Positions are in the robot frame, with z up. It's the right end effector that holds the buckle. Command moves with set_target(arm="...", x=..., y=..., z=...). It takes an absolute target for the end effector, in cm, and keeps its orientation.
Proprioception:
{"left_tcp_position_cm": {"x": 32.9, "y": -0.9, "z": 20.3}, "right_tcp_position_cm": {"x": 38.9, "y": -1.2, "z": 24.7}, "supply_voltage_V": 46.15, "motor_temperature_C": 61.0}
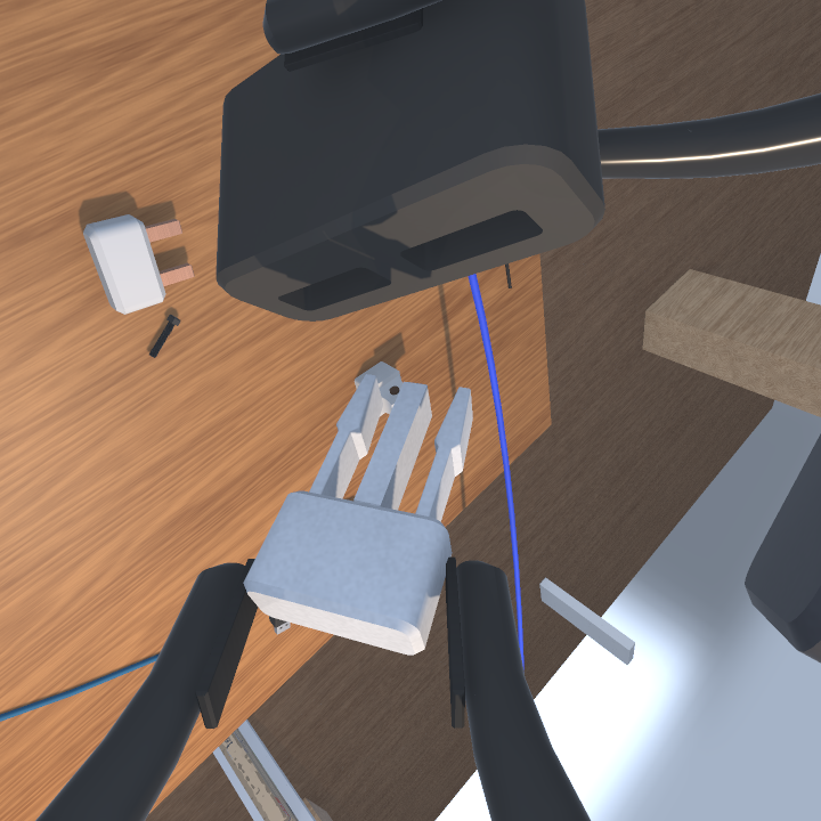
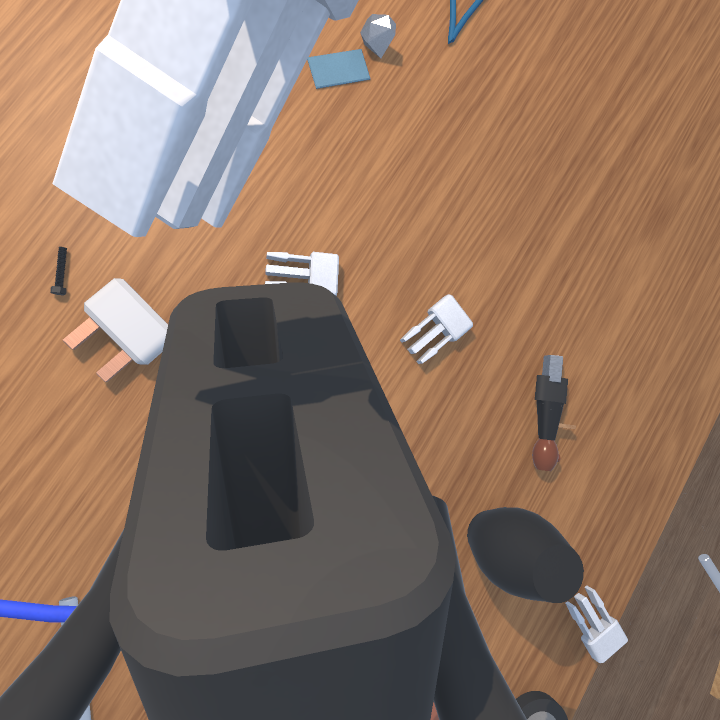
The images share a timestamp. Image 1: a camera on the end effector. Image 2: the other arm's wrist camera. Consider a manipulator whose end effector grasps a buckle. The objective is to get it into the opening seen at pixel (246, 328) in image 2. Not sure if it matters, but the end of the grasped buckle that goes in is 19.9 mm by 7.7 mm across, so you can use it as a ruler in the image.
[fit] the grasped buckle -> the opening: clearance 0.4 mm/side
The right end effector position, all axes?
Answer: {"x": 38.9, "y": -1.2, "z": 24.7}
